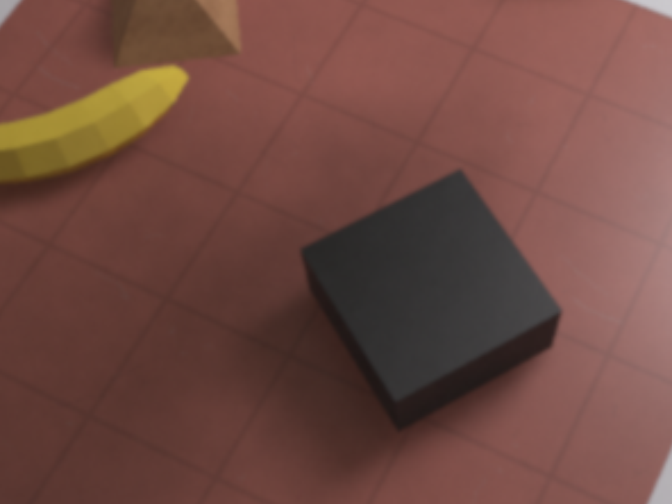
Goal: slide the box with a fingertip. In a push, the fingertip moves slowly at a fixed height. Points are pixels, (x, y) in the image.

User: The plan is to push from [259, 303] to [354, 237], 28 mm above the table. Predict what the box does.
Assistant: It slides, and turns clockwise by about 25° (seen from above).
